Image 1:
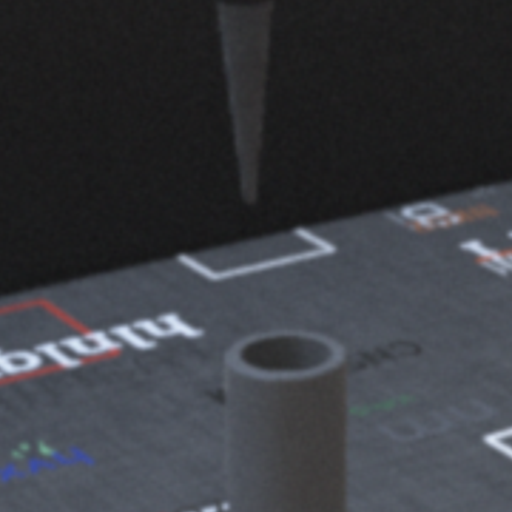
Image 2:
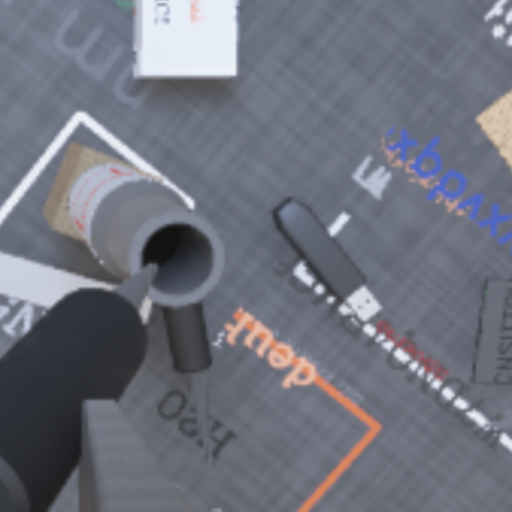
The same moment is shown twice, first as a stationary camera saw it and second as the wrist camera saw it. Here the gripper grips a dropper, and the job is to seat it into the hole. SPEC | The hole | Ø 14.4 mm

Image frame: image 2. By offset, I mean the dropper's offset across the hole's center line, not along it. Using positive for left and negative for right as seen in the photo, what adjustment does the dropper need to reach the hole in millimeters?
-8.7 mm
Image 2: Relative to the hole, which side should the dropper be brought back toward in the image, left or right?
Right
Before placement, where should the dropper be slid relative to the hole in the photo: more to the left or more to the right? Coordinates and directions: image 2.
It should be slid more to the right.
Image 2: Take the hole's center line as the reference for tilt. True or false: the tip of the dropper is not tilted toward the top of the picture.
False
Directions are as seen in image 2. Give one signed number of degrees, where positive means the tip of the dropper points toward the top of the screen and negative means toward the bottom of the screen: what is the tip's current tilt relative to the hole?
7
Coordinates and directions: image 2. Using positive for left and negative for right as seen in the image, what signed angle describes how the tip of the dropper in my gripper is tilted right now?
-19°
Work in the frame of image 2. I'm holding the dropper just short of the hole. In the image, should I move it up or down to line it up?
down
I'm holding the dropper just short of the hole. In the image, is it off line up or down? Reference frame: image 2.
up
